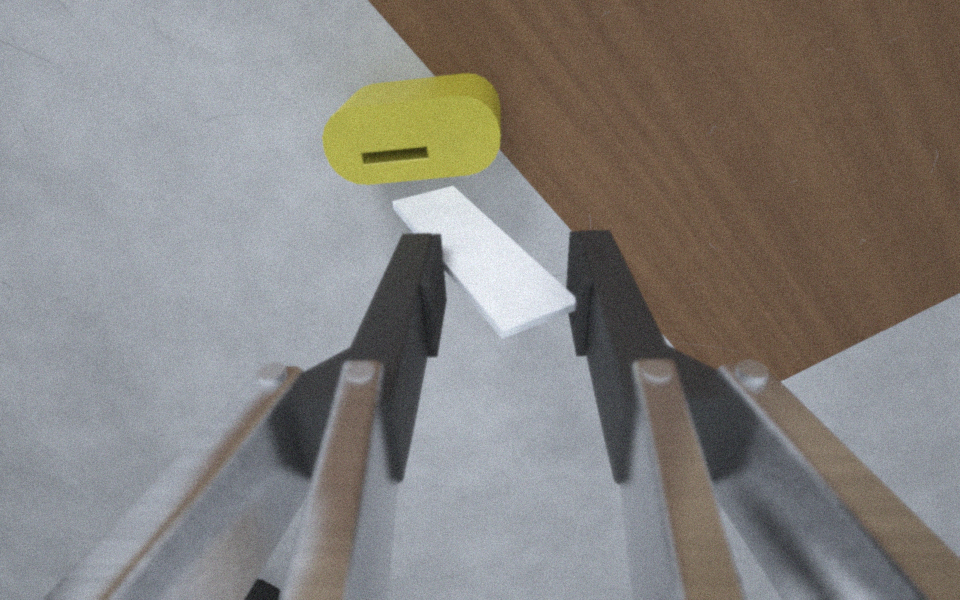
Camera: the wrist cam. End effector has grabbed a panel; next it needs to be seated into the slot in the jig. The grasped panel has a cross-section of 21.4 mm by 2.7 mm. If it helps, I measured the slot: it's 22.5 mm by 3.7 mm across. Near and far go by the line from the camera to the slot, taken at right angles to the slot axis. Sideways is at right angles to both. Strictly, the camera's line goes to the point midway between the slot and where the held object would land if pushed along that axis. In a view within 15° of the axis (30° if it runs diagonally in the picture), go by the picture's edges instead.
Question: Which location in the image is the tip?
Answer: [423, 196]
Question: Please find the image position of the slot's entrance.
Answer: [394, 156]
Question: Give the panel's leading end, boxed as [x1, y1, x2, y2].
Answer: [392, 185, 453, 208]
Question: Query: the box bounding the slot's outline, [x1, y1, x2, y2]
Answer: [361, 147, 428, 164]
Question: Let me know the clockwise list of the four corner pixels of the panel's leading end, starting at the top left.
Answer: [392, 200], [452, 185], [453, 192], [393, 208]
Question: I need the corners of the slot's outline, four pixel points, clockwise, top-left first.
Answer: [361, 153], [426, 147], [428, 158], [363, 164]
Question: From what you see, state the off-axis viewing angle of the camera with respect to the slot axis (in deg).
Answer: 21°
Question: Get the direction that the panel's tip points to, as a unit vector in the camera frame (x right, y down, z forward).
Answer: [-0.47, -0.55, 0.69]
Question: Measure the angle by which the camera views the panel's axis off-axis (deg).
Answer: 34°
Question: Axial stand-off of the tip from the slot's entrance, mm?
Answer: 13 mm
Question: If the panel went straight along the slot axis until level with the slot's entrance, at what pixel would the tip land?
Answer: [428, 182]
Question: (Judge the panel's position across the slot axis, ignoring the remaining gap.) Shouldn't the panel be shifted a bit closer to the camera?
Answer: Yes
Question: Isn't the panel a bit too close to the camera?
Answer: No
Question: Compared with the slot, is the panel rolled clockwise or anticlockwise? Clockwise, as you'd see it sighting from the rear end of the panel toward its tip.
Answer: clockwise
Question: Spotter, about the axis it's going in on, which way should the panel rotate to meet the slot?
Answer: Counterclockwise
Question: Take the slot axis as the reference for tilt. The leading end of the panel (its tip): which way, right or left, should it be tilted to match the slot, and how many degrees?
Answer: Right, 29°
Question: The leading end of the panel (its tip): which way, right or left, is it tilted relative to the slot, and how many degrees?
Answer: Left, 29°
